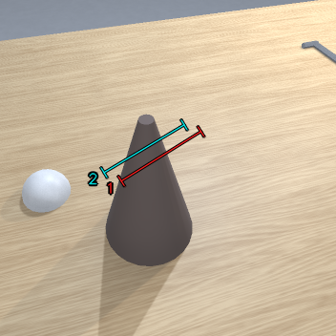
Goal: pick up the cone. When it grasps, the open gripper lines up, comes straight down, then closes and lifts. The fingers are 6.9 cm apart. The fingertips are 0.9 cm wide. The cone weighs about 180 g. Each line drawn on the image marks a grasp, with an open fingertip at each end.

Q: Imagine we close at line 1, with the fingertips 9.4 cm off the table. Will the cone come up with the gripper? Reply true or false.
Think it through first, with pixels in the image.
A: Open fingertips: (121, 181) and (200, 131)
Way in: clear.
The fingers overlap it by 1.6 cm from their tips.
They only catch its edge, so the first finger pushes it aside.
Answer: false
